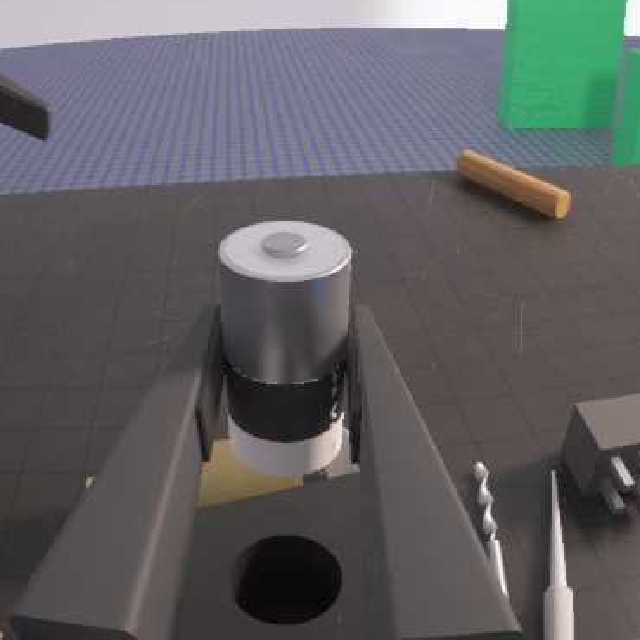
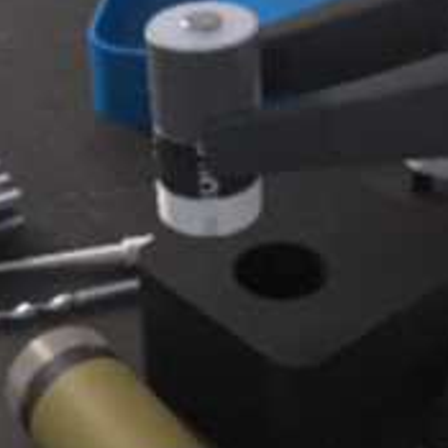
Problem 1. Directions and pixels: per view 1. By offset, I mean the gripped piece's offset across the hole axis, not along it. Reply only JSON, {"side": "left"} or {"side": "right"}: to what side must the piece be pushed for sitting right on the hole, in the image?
{"side": "left"}

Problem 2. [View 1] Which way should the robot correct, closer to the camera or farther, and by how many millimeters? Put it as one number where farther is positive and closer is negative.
-21.4 mm

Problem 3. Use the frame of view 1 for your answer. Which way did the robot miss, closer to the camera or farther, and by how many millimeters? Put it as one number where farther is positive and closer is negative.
+21.4 mm

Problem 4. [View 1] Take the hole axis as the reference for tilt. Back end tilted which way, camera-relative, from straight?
Away from the camera.
